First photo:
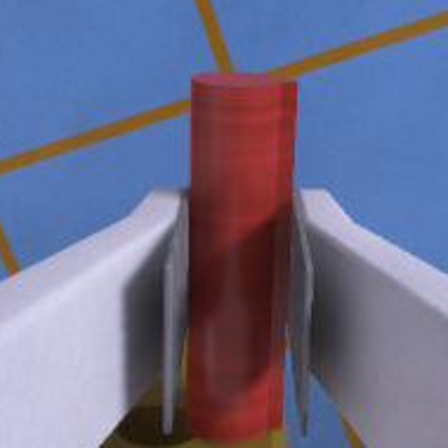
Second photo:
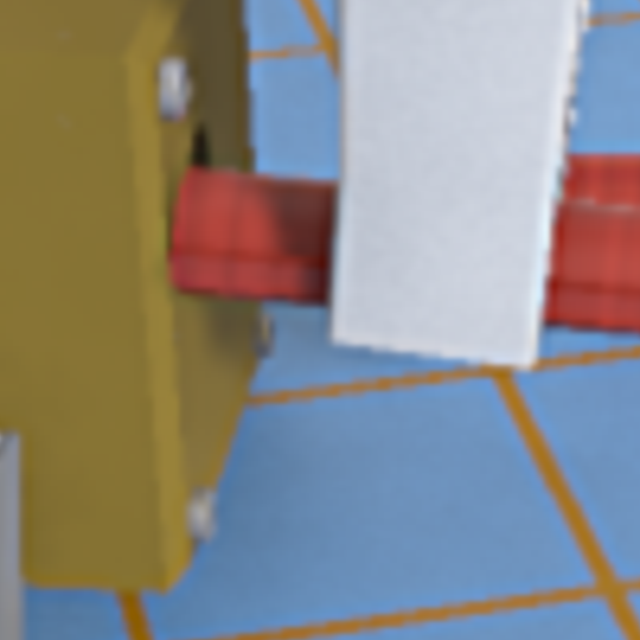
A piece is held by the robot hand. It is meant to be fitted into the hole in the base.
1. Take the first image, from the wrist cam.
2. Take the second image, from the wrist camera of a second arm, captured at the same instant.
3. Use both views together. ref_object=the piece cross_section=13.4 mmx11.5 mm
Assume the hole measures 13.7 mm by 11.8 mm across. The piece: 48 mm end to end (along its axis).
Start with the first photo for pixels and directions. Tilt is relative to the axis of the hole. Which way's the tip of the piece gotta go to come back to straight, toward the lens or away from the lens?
Away
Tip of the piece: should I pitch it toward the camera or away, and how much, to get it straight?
Away, 2.8°
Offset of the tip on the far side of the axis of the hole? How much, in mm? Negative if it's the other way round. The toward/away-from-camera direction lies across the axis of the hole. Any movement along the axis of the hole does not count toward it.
-0.8
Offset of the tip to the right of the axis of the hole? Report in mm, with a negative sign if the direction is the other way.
9.4
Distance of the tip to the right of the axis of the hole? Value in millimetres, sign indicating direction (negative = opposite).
9.4
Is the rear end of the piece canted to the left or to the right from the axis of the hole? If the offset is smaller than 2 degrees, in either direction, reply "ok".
ok
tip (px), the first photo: [227, 423]
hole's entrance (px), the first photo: [159, 423]
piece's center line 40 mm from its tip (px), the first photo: [235, 141]
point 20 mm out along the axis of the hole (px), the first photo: [158, 292]
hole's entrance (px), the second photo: [200, 188]
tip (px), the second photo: [185, 231]
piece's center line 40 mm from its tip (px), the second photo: [627, 271]
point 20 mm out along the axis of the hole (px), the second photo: [414, 197]
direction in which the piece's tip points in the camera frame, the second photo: [-0.99, -0.10, 0.06]
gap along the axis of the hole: 0.4 mm
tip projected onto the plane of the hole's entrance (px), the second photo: [181, 231]
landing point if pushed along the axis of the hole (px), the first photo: [227, 426]
